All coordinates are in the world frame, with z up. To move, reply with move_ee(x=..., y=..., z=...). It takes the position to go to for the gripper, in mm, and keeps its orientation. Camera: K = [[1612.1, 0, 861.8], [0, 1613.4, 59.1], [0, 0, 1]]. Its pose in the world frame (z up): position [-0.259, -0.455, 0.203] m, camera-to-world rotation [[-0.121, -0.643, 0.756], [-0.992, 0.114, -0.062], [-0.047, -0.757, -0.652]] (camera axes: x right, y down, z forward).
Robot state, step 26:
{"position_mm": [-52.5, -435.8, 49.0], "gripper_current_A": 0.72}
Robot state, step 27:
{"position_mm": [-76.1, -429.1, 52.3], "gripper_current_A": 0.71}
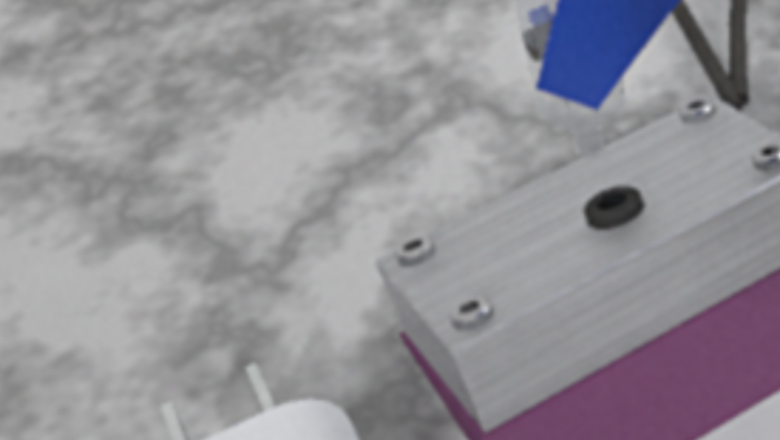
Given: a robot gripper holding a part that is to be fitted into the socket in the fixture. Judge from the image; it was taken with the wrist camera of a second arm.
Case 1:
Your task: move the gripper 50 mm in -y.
move_ee(x=-76.1, y=-479.1, z=52.3)
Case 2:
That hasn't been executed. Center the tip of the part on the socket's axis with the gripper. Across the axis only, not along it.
move_ee(x=-75.1, y=-429.5, z=52.1)
